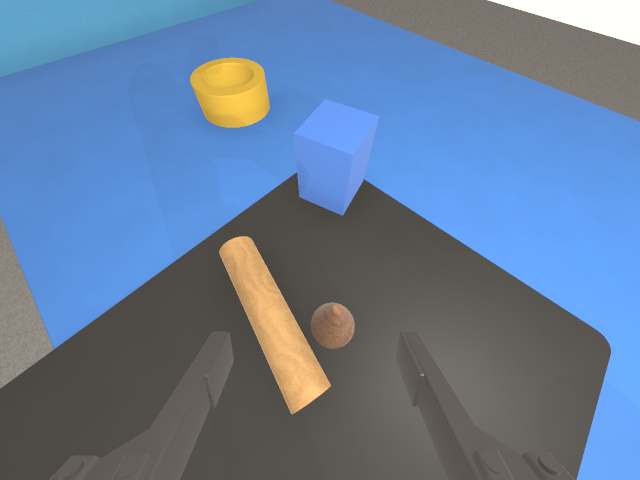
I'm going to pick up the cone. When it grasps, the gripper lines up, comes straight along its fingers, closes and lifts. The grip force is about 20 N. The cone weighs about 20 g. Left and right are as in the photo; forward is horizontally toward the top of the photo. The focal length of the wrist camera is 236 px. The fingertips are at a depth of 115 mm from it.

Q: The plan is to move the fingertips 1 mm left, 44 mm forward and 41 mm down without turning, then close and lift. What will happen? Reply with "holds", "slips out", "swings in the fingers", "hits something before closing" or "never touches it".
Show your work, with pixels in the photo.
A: Open fingertips: [258, 285] and [368, 286]
Their height above the table: 67 mm
Way in: clear.
Between the pads: nothing. They close 3 mm to the side of it.
Answer: never touches it
